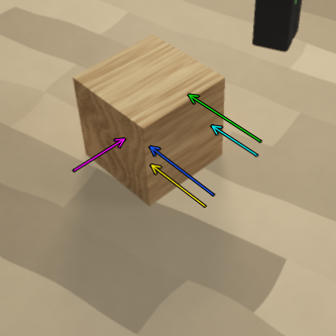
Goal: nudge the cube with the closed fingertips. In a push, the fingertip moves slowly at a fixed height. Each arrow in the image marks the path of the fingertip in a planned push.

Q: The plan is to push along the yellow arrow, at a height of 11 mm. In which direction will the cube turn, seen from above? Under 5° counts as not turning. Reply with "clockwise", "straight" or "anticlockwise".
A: clockwise
